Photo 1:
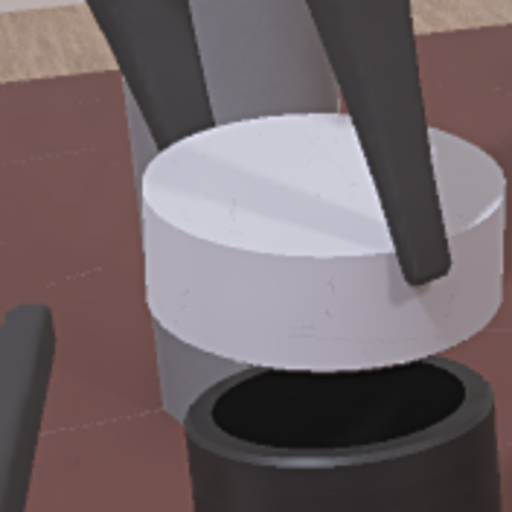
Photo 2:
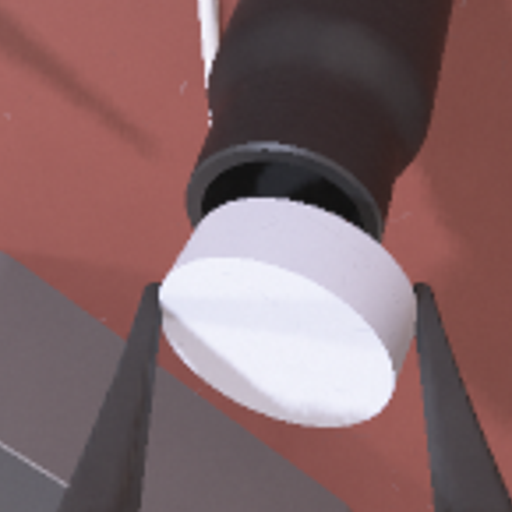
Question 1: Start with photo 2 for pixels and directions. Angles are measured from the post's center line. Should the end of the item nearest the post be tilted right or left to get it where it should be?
left
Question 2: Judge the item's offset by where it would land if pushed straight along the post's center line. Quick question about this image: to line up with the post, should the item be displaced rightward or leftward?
It should be displaced leftward.
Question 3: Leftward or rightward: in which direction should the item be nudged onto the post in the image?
Leftward
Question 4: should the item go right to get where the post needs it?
no
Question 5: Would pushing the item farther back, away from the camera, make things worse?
Yes
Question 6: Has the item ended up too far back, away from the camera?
Yes
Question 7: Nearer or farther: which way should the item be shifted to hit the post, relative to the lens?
Nearer
